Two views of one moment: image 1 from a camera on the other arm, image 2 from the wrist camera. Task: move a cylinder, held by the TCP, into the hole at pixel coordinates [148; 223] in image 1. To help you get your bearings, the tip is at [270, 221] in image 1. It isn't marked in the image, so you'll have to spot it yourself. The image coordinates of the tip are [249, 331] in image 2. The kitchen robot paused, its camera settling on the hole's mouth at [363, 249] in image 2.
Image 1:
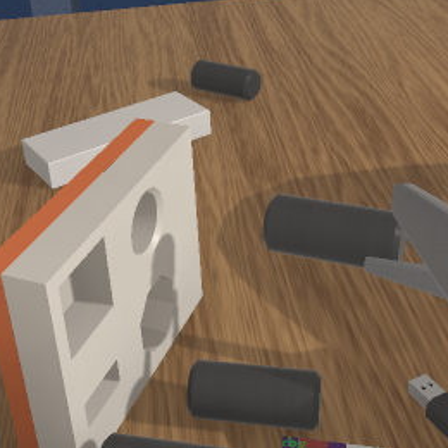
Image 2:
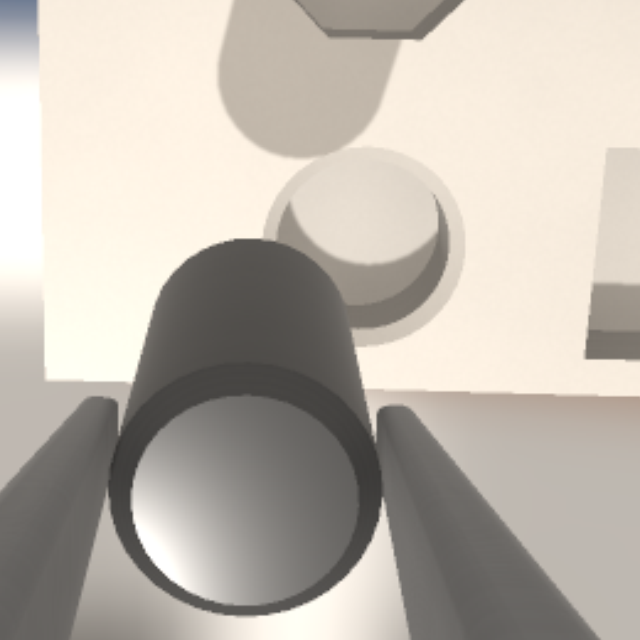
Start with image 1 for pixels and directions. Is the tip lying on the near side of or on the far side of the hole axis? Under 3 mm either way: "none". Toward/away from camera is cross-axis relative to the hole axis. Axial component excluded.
Far side
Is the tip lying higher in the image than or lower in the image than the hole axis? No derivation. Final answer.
Higher
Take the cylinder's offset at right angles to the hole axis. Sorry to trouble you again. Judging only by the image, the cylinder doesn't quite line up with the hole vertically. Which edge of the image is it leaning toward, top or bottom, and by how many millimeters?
Top, 8.7 mm
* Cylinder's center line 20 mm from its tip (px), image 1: [323, 230]
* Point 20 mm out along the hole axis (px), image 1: [197, 232]
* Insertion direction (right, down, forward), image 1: [-0.91, -0.14, 0.40]
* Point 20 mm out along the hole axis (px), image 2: [374, 284]
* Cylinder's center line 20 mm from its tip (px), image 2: [248, 389]
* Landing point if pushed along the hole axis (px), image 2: [252, 245]
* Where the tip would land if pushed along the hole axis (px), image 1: [165, 203]
